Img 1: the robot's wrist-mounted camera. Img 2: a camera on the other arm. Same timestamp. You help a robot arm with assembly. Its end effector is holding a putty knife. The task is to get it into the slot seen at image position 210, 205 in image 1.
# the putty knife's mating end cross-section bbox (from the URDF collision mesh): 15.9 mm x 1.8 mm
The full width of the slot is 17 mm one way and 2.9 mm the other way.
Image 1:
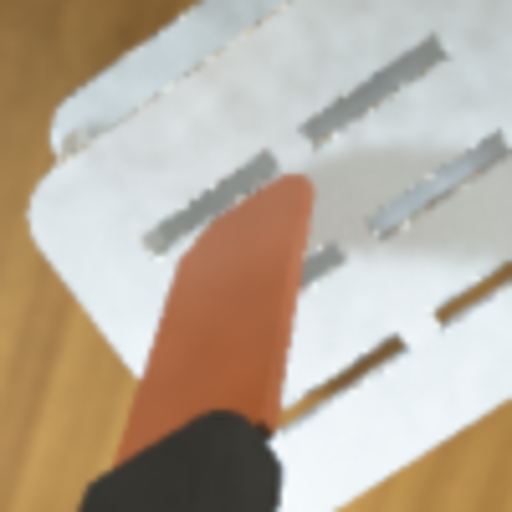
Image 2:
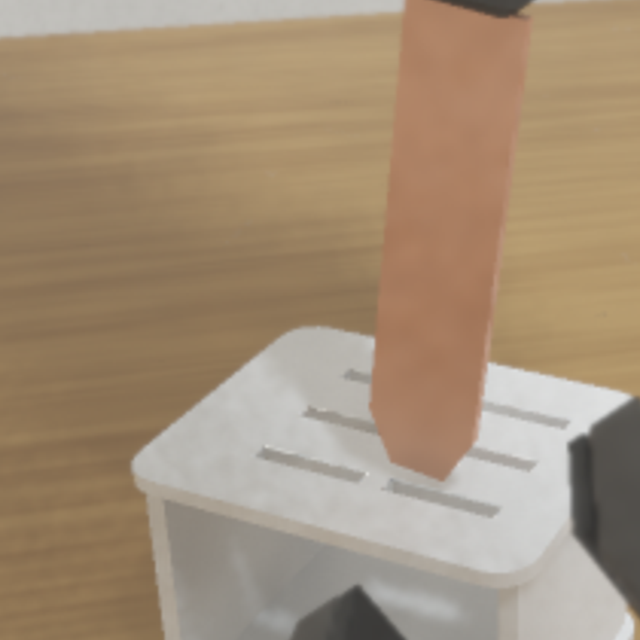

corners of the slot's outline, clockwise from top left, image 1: [138, 239], [267, 149], [282, 171], [153, 260]
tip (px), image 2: [418, 470]
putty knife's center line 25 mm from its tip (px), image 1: [232, 281]

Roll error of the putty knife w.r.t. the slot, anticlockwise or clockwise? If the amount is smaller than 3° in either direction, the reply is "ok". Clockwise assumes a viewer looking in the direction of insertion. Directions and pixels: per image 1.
ok
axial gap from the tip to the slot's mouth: 2.4 mm

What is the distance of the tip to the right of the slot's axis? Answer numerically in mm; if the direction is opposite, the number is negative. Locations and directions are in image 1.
4.4
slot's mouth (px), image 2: [441, 497]
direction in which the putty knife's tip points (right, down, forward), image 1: [0.14, -0.41, 0.90]
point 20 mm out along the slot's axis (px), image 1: [212, 255]

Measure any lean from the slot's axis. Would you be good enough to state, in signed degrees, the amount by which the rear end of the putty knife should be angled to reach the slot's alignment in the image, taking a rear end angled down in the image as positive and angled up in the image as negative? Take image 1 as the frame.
-4°

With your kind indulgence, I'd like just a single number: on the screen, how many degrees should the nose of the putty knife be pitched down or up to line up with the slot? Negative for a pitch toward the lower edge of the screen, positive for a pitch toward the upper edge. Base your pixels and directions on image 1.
-4°

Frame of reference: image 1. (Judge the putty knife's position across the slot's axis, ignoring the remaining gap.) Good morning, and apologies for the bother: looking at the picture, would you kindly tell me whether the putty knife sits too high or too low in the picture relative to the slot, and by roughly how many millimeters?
Too high, by 1.4 mm

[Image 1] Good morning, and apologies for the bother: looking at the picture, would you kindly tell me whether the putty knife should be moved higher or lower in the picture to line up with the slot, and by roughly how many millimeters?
Lower, by 1.4 mm
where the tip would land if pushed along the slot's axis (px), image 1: [251, 193]
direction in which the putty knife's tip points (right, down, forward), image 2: [-0.13, 0.86, 0.50]
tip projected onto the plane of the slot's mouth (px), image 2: [418, 485]
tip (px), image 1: [252, 198]

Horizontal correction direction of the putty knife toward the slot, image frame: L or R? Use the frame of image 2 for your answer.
R

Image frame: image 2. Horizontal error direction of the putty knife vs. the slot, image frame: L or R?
L
